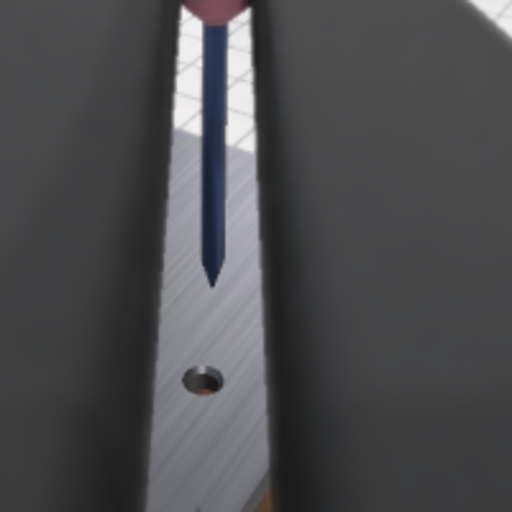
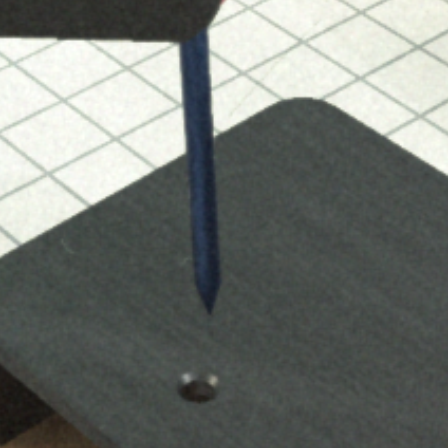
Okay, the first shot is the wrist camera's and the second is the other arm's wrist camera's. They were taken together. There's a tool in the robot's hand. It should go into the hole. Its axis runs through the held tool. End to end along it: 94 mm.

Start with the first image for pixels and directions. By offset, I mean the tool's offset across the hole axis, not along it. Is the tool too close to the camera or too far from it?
Too far
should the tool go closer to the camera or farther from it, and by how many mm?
closer to the camera, 1.3 mm
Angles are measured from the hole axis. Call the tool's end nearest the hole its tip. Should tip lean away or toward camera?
toward
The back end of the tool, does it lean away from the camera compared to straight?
No
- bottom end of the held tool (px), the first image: (212, 287)
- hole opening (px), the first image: (203, 380)
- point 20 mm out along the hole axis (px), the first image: (204, 232)
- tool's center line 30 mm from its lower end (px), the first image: (215, 57)
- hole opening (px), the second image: (198, 387)
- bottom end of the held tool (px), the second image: (209, 313)
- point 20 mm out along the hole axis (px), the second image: (202, 243)
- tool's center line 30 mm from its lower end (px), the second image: (194, 58)
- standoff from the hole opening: 11.9 mm
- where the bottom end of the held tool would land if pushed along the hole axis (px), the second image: (206, 395)
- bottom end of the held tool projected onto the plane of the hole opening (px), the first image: (211, 372)
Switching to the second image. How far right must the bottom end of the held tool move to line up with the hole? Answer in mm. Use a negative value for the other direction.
-0.9
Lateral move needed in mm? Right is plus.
-0.9 mm
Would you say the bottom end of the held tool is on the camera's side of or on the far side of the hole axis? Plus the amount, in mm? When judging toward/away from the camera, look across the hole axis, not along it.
camera's side, 1.3 mm
